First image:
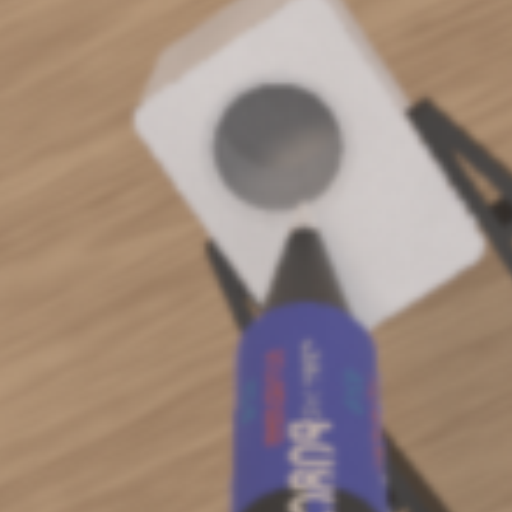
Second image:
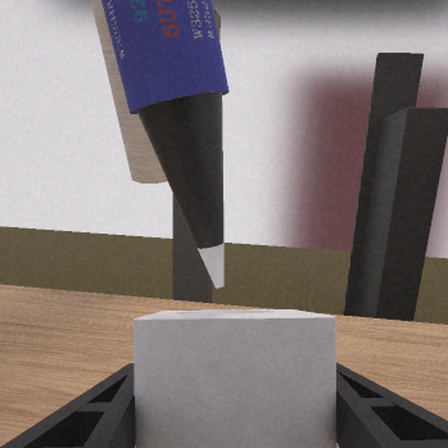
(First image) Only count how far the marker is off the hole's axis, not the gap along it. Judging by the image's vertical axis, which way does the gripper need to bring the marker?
Up
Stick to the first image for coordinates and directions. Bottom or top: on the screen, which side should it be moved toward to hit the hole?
top
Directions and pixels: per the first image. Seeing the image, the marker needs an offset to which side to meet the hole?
The left
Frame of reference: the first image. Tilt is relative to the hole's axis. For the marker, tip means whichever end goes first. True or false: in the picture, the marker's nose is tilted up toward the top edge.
True
